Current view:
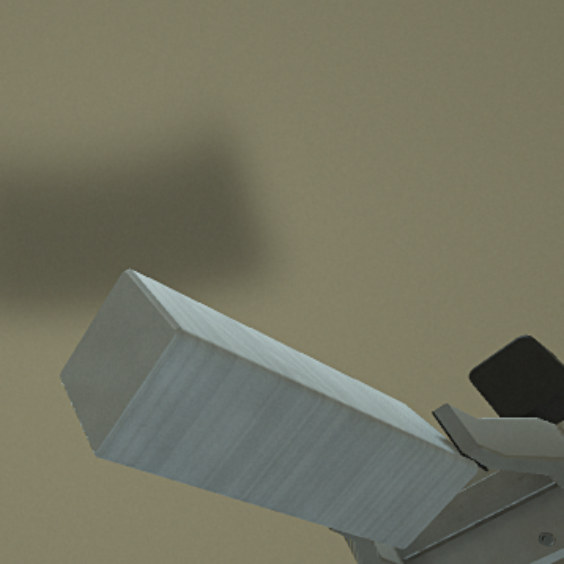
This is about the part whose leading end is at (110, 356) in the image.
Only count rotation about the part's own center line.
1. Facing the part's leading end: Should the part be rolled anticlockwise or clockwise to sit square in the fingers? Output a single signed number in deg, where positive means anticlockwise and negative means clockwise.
-15
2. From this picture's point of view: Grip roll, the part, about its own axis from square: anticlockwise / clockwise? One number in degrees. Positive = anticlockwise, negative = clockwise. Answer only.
15
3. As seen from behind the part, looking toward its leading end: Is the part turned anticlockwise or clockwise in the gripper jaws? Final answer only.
clockwise
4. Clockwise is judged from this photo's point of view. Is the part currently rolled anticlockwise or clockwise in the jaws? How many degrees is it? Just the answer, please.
anticlockwise, 15°
